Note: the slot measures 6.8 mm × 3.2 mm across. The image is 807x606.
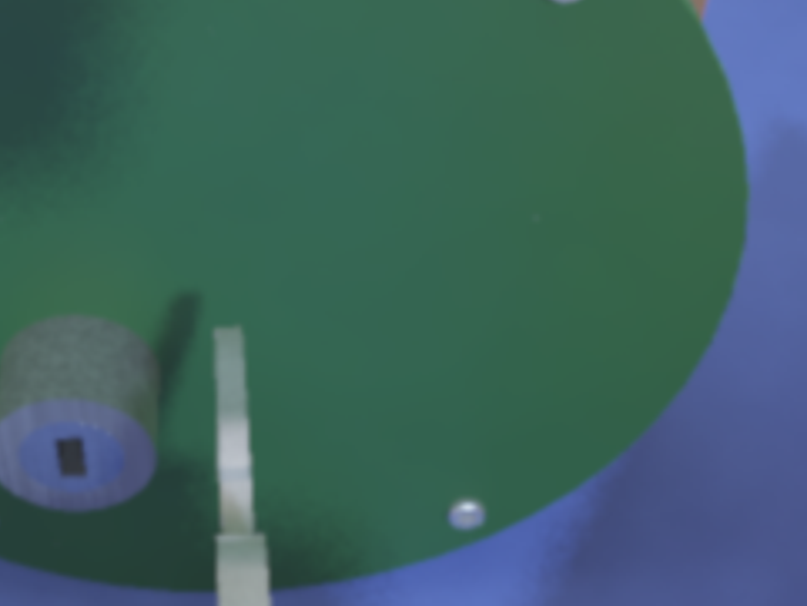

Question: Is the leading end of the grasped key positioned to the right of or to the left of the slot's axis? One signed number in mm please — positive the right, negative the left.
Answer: 15.6
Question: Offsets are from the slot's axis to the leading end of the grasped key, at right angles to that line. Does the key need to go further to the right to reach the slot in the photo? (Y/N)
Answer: N
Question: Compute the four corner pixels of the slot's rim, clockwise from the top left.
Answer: (54, 437), (82, 437), (87, 476), (60, 476)
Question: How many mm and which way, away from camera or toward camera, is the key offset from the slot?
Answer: 26.5 mm toward the camera.
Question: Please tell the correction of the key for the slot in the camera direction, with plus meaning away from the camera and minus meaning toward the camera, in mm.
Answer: +26.5 mm
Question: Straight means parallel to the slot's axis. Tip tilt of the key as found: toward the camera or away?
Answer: As found, the tip is tilted 2° away from the camera.
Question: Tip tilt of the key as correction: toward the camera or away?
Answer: As correction, the tip should be tilted 2° toward the camera.
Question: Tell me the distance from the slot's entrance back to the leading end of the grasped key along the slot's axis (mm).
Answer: 6.5 mm
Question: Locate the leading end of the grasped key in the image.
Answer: (228, 334)
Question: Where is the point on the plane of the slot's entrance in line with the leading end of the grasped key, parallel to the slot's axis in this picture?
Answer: (227, 289)
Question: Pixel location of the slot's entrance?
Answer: (71, 457)
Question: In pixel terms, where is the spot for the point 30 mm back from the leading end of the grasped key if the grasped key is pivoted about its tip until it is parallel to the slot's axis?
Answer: (229, 585)
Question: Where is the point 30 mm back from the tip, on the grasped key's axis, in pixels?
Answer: (239, 578)
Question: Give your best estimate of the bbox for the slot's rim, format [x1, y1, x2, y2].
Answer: [54, 437, 87, 476]
